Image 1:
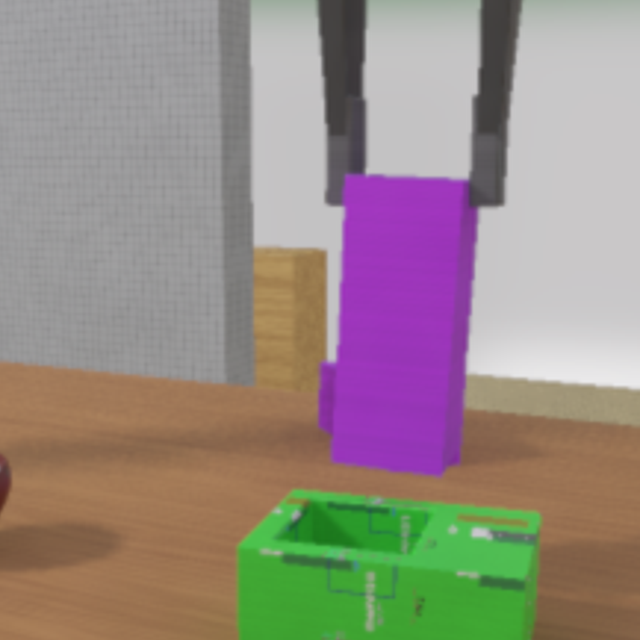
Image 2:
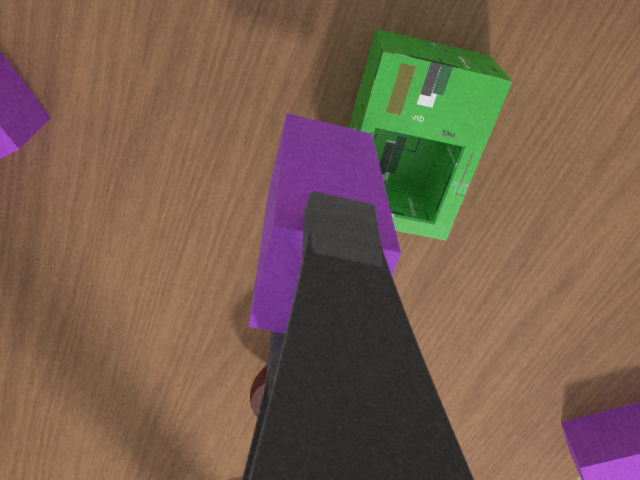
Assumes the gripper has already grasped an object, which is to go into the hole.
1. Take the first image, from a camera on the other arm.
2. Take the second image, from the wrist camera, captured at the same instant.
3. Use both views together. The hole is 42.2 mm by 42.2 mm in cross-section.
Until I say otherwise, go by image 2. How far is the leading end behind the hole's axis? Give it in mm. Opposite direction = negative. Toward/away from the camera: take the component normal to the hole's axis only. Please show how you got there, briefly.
Image 2: leading end at x=318, y=162, hole at x=406, y=177
Image 1: leading end at x=398, y=454, hole at x=357, y=523
Let g be the gap along the axis, d the offset away from image 2's camera, and s the offset to the right in image 2
s ≈ -38.7 mm
In image 2 it looks -17.3 mm out along the axis: 0.48 g + 0.87 d + 0.13 s = -17.3
In image 1 it looks 24.8 mm out along the axis: 0.94 g - 0.06 d - 0.34 s = 24.8
Solving: g = 11.1 mm, d = -20.2 mm
So: -20.2
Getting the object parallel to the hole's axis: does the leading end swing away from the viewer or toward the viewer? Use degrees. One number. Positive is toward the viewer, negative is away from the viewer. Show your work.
If it were straight, the object would be seen about 26° from end-on
It's seen about 24° from end-on
Its rear end leans 26 - 24 = 2° toward the viewer, so its leading end points away from the viewer
So: 2
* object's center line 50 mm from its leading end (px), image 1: x=407, y=314
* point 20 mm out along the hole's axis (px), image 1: x=358, y=463
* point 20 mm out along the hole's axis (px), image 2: x=411, y=198
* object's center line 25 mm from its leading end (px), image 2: x=319, y=187
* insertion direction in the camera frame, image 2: [0.00, -0.54, 0.84]
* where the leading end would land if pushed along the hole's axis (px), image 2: x=318, y=152
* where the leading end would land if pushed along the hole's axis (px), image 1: x=397, y=484
